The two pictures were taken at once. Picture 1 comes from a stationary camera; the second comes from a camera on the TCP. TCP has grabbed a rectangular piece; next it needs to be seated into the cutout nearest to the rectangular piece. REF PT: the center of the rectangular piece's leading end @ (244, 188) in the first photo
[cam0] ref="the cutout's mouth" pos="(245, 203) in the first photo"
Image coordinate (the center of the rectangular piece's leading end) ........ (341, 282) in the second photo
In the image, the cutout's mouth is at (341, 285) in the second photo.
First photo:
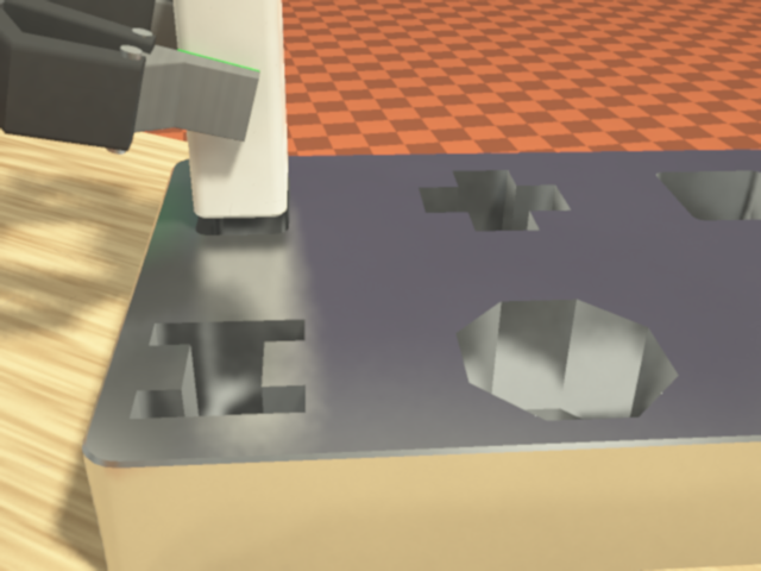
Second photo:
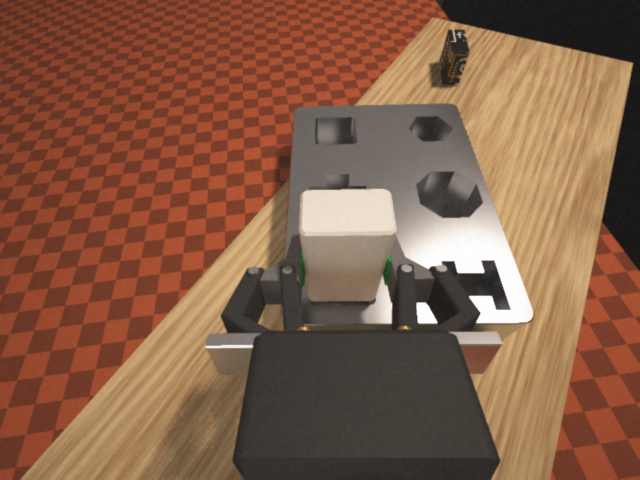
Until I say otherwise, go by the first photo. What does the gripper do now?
It's lined up and straight, so push it straight in.
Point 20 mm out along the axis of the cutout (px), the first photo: (241, 138)
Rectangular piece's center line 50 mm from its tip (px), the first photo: (232, 12)
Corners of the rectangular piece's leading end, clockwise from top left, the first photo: (210, 164), (284, 163), (281, 216), (198, 217)
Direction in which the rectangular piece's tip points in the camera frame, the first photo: [-0.02, 0.86, 0.51]
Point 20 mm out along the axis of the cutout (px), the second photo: (342, 270)
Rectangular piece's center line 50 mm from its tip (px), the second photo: (344, 235)
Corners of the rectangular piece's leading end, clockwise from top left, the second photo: (310, 266), (370, 266), (374, 299), (310, 300)
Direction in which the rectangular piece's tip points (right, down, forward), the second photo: [0.02, 0.53, 0.85]
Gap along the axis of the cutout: 4 mm
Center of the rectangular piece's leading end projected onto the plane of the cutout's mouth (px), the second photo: (341, 285)
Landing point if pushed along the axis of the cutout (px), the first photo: (245, 202)
